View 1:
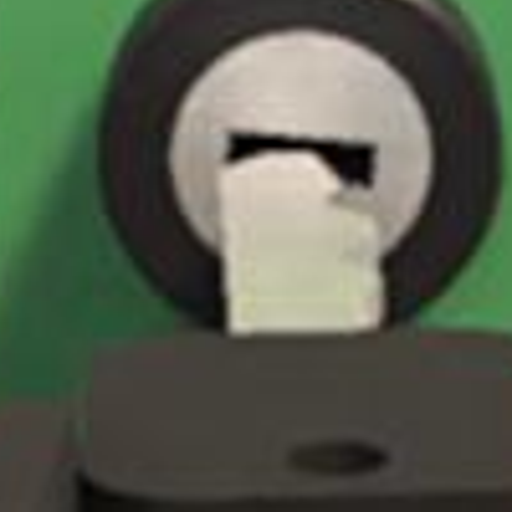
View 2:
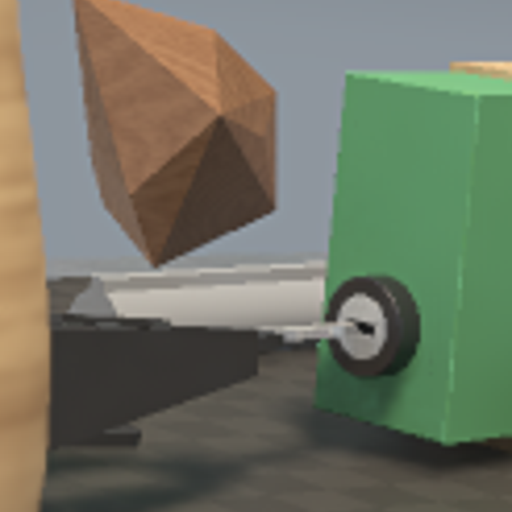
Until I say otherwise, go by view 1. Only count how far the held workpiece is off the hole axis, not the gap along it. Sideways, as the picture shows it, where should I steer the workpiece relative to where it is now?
Further right
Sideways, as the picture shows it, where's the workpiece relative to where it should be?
Too far left
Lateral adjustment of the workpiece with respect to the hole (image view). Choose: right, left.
Right
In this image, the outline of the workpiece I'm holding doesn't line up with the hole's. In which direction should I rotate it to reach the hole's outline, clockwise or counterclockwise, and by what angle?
Clockwise, 6.2°.
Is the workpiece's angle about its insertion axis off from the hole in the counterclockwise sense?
Yes.
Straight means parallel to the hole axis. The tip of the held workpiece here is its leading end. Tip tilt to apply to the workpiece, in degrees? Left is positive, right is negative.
-2.5°
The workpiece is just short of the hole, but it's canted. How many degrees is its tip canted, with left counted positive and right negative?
+2.5°
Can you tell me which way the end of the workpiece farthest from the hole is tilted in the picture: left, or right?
Right
